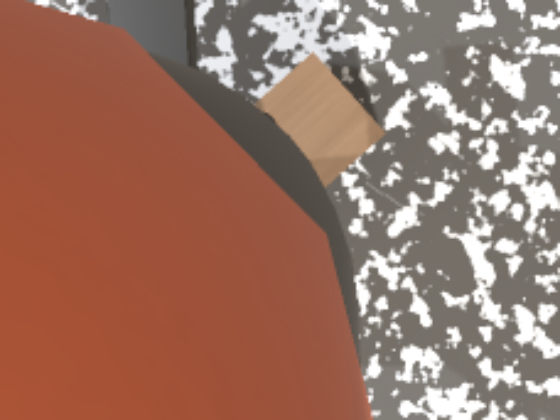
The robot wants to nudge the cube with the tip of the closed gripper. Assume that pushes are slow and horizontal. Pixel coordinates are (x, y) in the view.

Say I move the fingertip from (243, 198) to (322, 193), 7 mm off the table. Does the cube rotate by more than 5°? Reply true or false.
true
